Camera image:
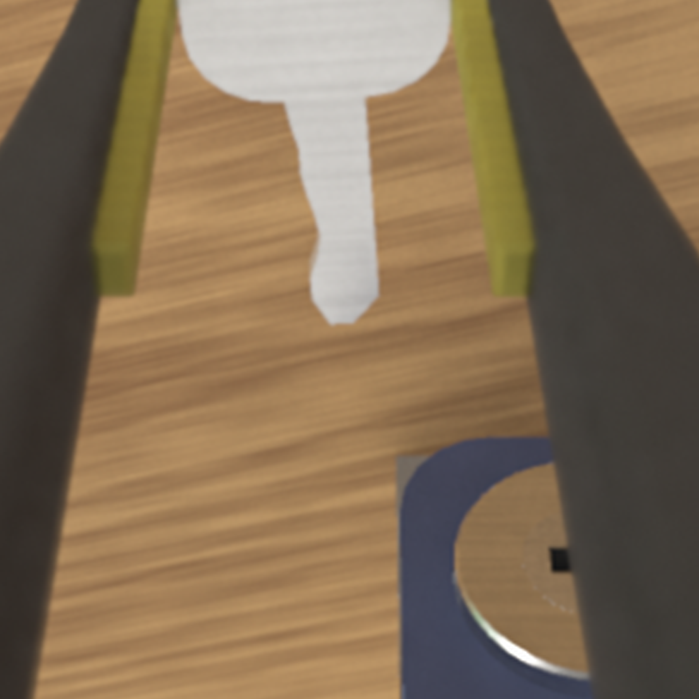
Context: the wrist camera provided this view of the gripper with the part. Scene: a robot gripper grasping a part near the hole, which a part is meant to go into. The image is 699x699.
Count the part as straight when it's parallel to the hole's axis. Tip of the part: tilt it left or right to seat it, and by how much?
Left by 2°
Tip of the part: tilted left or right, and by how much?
Right by 2°
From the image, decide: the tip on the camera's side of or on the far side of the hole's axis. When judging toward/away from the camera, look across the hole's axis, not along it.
camera's side
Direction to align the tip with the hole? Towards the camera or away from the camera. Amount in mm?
away, 4.6 mm
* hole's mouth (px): (586, 560)
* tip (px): (341, 313)
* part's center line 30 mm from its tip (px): (317, 31)
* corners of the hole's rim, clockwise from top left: (548, 547), (620, 548), (625, 573), (551, 573)
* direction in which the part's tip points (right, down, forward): [0.07, 0.87, 0.48]
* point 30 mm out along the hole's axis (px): (601, 335)
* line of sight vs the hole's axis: 41°
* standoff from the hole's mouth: 35.5 mm
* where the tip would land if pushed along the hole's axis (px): (350, 584)
